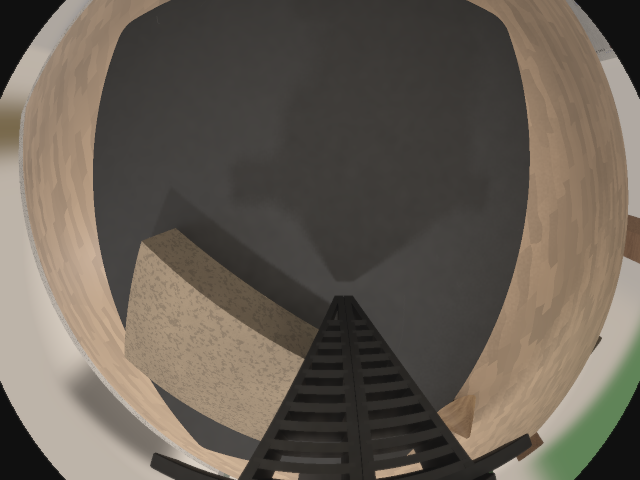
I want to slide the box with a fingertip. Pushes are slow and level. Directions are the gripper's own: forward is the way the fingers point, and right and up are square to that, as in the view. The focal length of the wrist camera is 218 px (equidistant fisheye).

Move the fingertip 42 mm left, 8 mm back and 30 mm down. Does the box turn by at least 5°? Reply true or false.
false

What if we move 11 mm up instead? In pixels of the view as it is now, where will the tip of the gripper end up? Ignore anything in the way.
[344, 282]
